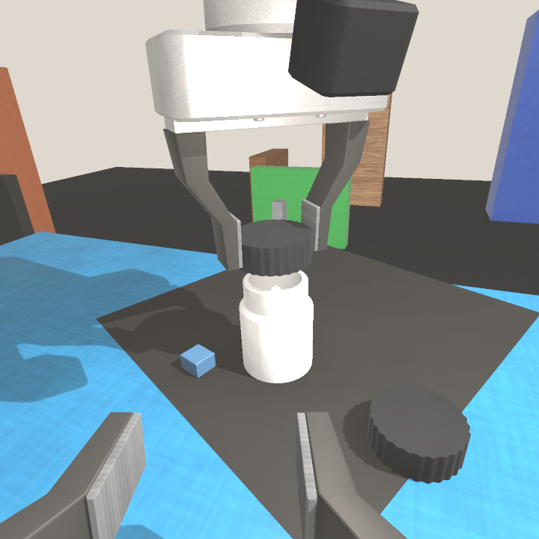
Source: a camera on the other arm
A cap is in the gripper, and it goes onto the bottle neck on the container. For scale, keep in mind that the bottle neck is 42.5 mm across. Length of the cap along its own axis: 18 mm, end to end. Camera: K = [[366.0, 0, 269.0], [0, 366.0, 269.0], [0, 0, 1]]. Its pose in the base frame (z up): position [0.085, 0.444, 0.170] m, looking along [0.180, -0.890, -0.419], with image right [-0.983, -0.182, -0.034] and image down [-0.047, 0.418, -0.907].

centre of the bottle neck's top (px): (275, 278)
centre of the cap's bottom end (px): (273, 258)
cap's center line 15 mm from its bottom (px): (272, 236)
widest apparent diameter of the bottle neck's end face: 63 px
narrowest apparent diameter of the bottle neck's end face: 28 px
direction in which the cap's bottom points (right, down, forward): [0.05, 0.89, 0.45]
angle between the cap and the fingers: 3°
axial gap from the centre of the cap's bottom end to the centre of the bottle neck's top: 14 mm
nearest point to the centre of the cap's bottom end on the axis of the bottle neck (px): (274, 257)
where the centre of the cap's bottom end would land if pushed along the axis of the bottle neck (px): (274, 279)

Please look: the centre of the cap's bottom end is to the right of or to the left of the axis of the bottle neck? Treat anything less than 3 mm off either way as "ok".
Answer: ok

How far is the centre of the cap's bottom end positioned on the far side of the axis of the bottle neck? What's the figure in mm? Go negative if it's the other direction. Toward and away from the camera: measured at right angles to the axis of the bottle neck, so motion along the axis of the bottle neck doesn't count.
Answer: -1

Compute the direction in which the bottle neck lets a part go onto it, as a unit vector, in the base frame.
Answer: [0.00, 0.00, -1.00]

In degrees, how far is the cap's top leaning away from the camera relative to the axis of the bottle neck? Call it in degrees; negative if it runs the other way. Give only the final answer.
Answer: -2

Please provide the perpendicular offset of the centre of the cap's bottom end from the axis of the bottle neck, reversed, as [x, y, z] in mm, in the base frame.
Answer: [-0.7, -1.1, 0.0]

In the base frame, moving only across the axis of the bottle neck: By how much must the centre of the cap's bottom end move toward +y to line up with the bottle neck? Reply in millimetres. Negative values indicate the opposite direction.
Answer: -1
